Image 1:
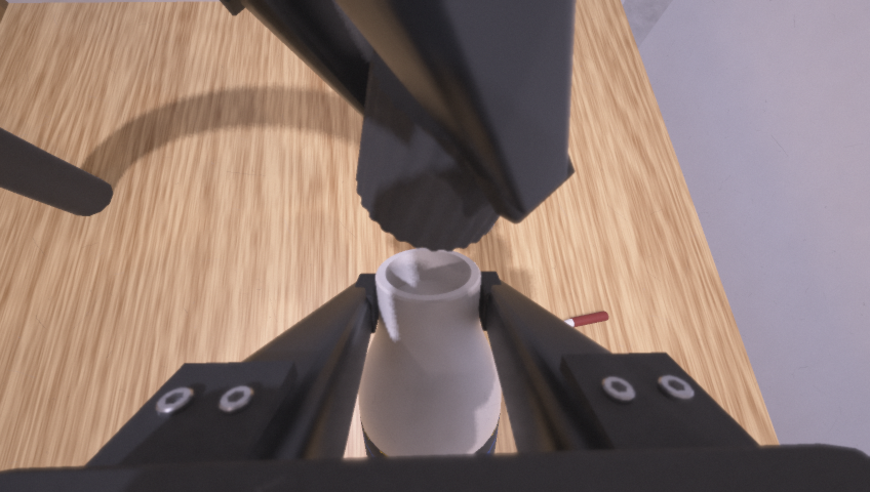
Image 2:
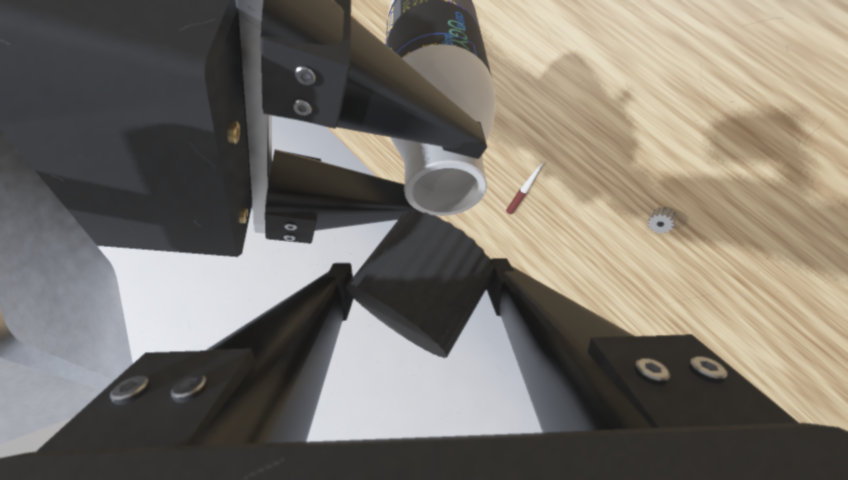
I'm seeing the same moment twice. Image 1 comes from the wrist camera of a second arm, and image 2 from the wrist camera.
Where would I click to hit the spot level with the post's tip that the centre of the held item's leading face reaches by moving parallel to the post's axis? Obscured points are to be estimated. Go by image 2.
[440, 192]
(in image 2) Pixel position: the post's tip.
[445, 192]
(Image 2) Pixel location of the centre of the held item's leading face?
[444, 249]
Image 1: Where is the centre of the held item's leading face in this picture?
[429, 190]
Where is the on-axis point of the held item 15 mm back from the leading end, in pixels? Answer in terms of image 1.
[448, 142]
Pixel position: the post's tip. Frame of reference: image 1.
[428, 270]
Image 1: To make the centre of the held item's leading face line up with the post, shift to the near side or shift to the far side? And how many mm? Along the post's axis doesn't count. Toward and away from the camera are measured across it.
Far side, 2 mm
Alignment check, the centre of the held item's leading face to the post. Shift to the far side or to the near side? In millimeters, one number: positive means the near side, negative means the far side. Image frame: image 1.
-2
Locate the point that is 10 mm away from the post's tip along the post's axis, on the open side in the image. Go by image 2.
[447, 214]
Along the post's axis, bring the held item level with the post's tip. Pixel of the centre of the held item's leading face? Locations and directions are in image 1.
[430, 273]
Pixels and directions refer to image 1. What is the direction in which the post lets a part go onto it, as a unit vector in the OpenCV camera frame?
[0.00, 0.89, 0.46]
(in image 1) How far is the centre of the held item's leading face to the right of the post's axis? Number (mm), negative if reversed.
1
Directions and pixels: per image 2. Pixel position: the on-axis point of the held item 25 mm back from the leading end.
[400, 313]
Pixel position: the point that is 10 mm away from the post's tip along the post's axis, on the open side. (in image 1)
[427, 238]
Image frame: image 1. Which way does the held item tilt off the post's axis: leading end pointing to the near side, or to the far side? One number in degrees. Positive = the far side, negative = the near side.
31
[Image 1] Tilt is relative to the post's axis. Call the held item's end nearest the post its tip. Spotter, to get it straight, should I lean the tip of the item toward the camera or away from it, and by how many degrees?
Toward the camera, 31°
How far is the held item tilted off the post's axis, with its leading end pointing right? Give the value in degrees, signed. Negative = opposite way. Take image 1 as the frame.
-16
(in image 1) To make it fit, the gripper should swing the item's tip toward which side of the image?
Right
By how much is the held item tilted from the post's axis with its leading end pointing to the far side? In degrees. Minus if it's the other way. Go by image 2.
0
